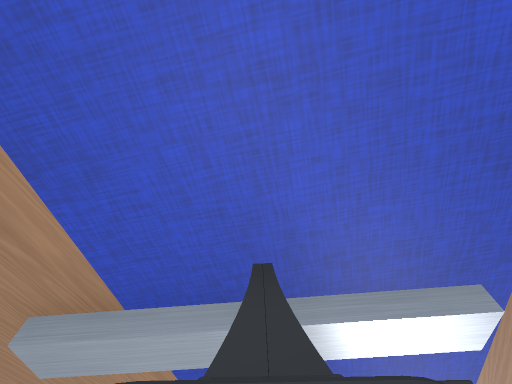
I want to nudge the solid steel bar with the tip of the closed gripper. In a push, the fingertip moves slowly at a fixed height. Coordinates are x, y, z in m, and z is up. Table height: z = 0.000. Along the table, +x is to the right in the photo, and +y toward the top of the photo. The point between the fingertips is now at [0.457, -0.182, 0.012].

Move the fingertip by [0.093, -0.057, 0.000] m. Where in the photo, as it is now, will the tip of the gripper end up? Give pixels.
[424, 339]

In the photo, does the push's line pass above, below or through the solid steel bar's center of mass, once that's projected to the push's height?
Above it

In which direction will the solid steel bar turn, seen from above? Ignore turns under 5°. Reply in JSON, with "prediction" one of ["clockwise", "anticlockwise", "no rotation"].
{"prediction": "clockwise"}

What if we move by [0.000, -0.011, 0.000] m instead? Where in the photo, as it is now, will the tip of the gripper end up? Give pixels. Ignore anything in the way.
[262, 285]

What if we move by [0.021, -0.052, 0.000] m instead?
[299, 336]
